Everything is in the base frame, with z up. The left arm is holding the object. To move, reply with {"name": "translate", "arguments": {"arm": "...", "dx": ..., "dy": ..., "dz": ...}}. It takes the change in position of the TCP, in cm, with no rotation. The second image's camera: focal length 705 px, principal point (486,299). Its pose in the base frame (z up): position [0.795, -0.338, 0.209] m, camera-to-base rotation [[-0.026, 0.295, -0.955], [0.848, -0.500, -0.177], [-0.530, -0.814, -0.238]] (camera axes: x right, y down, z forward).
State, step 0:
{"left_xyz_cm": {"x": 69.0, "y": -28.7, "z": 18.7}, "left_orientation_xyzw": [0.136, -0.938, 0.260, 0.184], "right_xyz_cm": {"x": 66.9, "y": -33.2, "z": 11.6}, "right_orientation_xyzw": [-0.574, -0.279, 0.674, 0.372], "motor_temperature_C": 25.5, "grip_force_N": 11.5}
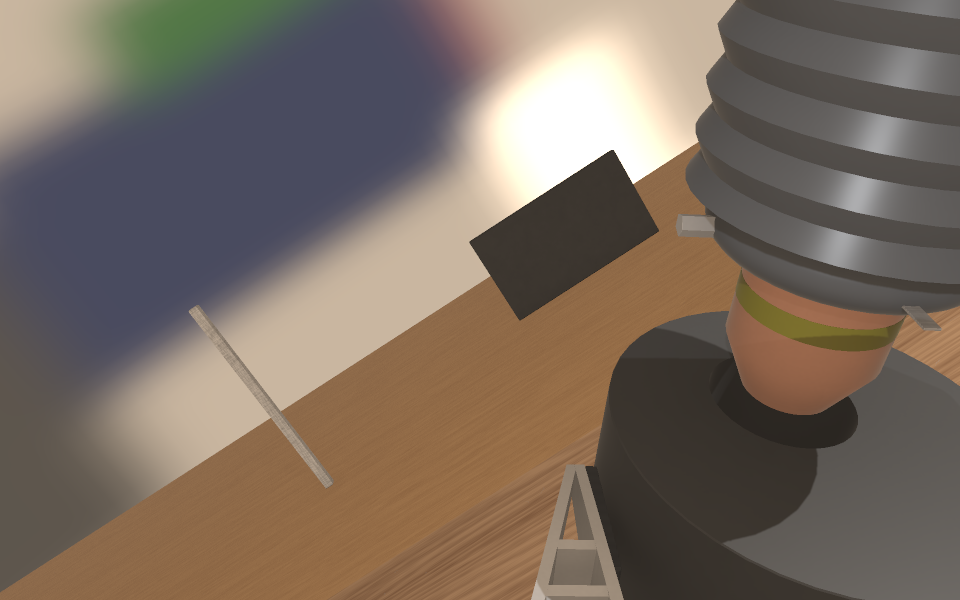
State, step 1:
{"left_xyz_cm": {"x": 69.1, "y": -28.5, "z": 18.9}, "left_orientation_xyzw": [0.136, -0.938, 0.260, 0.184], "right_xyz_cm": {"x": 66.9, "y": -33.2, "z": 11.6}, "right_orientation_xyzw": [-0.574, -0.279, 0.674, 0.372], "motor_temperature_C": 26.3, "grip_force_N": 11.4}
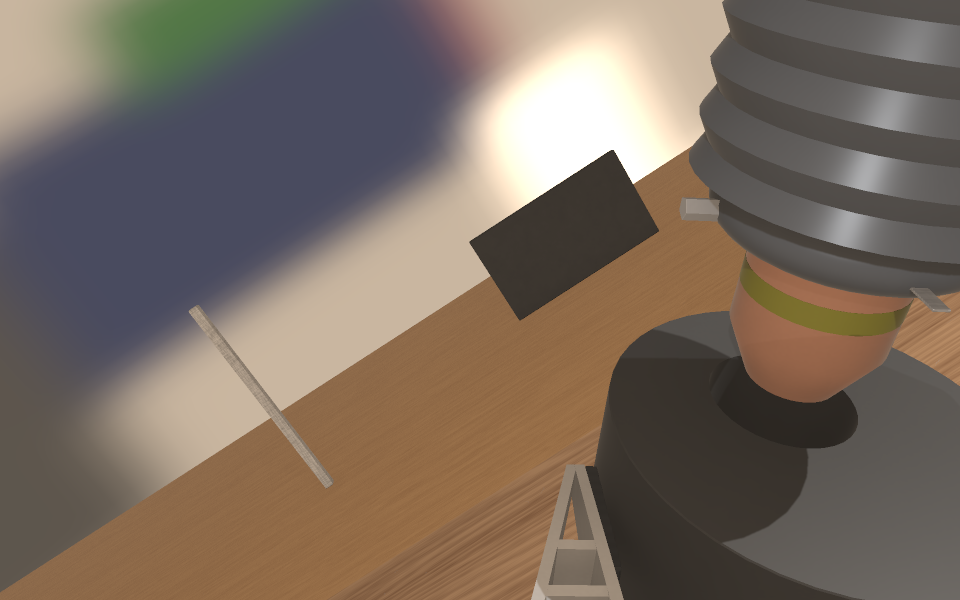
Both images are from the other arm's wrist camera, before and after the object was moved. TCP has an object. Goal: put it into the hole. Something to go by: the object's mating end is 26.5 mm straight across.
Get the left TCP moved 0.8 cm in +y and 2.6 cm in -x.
{"name": "translate", "arguments": {"arm": "left", "dx": -2.6, "dy": 0.8, "dz": 0.0}}

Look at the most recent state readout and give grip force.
11.4 N
